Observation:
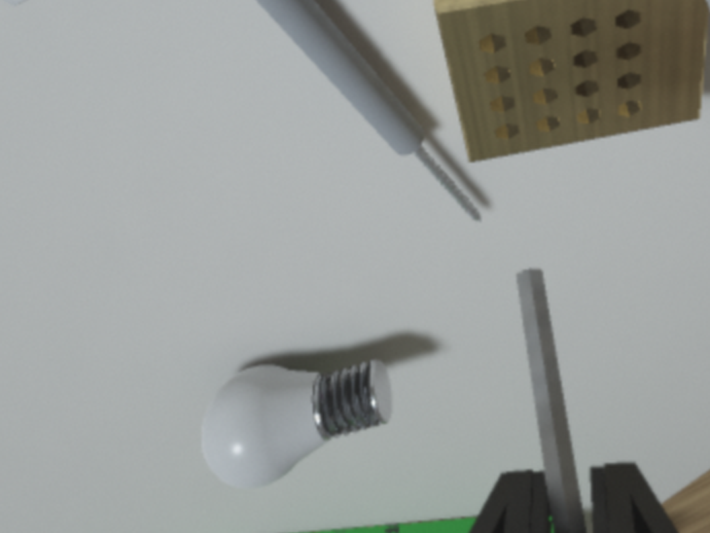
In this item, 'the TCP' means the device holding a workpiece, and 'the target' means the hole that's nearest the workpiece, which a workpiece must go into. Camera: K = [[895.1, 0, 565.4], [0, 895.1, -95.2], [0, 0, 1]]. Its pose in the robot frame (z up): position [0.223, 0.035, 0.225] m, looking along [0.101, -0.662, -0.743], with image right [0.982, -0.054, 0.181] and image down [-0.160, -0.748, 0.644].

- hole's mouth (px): (492, 43)
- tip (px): (529, 274)
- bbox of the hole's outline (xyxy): [478, 34, 506, 52]
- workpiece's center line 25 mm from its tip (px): (565, 501)
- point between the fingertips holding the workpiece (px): (571, 513)
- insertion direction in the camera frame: [-0.18, -0.64, 0.74]
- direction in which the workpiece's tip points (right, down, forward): [-0.18, -0.64, 0.74]
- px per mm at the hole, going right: 6.4
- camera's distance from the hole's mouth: 14.3 cm
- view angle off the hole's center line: 50 deg
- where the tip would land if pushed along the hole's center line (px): (492, 43)
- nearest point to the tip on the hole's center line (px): (529, 274)
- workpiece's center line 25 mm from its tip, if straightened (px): (565, 501)

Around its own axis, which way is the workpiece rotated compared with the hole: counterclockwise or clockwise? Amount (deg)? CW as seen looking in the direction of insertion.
Can't tell exactly from this view: somewhere between 21 deg clockwise and 9 deg counterclockwise. A closer look or another angle would help.

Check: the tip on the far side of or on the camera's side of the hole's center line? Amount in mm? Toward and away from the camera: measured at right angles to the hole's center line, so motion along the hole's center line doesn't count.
0.0 mm

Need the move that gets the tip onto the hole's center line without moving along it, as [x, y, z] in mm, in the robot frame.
[0.0, 0.0, 0.0]

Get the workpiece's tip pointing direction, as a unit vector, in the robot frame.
[0.00, 0.00, -1.00]

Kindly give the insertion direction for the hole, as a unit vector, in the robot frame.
[0.00, 0.00, -1.00]

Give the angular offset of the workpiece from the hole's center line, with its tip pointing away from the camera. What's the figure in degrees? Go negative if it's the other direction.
0

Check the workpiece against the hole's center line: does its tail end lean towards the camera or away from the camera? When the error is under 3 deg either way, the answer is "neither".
neither

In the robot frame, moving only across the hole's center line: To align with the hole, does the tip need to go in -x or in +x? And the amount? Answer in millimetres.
0.0 mm
